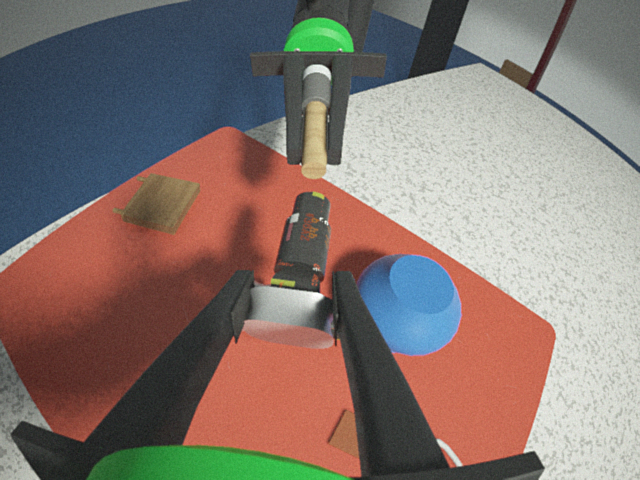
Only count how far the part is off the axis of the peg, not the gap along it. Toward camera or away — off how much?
2.2 mm toward the camera.
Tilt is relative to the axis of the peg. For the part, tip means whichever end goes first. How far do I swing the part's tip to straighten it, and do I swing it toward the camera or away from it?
2°, toward the camera
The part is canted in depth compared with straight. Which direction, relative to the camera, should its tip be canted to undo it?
Toward the camera
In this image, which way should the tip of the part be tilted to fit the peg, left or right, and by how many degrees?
Left, 8 degrees
